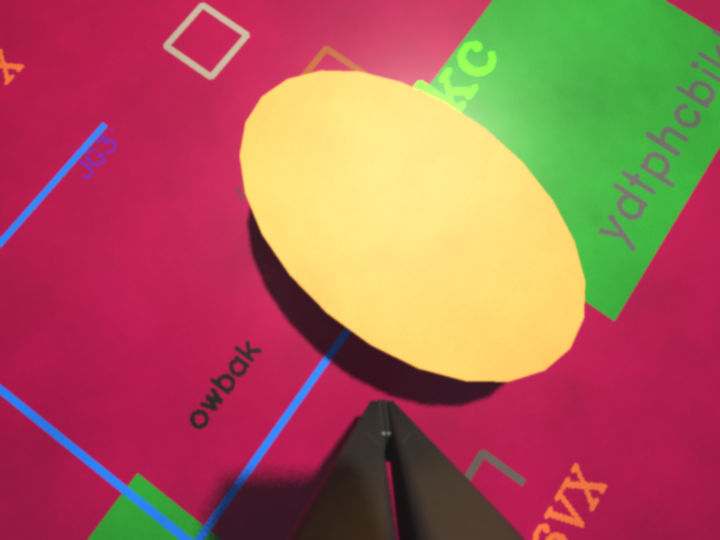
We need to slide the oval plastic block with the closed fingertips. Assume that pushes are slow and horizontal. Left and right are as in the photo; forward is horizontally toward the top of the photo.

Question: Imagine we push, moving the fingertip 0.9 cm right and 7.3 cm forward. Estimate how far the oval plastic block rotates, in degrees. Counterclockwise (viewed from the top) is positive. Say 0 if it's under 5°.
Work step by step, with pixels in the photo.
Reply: The push goes from (381, 411) to (402, 216).
In the photo, it goes mostly up.
The center of mass is at (402, 230). Projected to the push's height, it's at (404, 226).
The push's line passes through the center of mass.
Pushing up, through the center of mass, slides it with almost no turn.
Answer: 0

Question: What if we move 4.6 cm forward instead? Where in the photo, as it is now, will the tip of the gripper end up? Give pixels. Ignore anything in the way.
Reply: (380, 283)

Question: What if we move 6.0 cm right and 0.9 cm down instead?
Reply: (532, 404)

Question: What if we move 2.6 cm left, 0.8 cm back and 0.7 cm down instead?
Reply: (311, 428)
